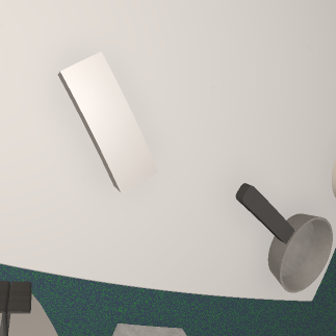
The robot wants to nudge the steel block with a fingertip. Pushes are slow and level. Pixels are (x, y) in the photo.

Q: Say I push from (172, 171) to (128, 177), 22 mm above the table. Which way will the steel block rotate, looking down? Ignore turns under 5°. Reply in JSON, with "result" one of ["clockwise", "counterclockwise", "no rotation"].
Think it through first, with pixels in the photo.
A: In the photo, it goes mostly left.
The center of mass is at (109, 122).
The push's line passes below the center of mass.
Pushing left, below the center of mass, turns it clockwise.
Answer: {"result": "clockwise"}
